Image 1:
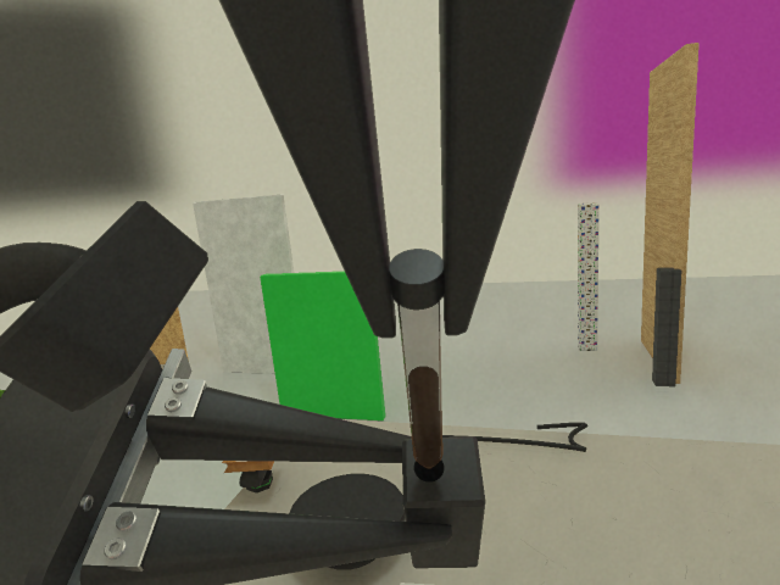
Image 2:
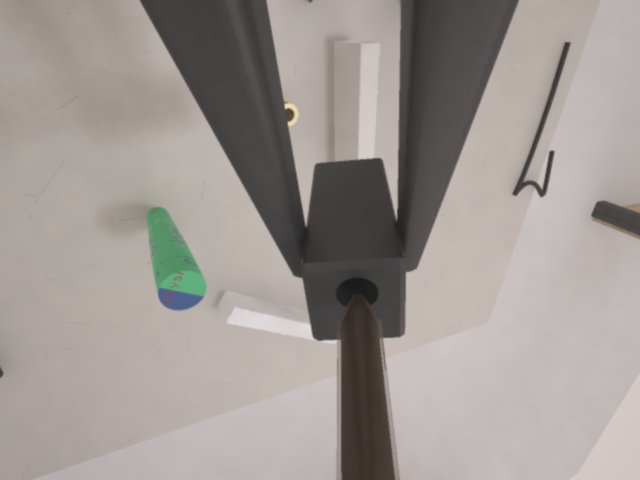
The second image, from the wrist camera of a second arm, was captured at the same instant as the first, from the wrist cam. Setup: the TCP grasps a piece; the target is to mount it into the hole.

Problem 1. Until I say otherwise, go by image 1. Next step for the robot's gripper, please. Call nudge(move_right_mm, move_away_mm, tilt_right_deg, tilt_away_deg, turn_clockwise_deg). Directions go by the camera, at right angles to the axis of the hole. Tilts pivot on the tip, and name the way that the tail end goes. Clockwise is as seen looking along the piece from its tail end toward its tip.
nudge(0.0, -0.1, 0, 0, 0)

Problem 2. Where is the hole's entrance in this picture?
(428, 467)

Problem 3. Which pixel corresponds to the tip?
(428, 465)

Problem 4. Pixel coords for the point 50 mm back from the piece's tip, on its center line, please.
(423, 380)

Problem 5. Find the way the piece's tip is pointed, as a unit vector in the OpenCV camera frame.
[0.09, 0.73, 0.68]

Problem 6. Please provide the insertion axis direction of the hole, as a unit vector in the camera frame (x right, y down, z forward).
[0.09, 0.73, 0.68]

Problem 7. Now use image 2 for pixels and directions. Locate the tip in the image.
(357, 297)

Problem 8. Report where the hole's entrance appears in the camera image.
(357, 293)

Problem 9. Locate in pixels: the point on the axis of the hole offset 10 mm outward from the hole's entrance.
(358, 323)

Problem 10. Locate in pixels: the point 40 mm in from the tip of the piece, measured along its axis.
(367, 461)

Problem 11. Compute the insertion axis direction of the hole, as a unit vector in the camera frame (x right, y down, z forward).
[0.04, -0.56, 0.82]

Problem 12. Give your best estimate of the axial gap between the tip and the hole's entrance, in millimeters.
1.3 mm

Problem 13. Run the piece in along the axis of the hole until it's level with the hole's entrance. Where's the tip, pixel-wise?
(357, 293)

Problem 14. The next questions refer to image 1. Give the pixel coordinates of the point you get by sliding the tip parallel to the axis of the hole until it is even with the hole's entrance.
(428, 467)
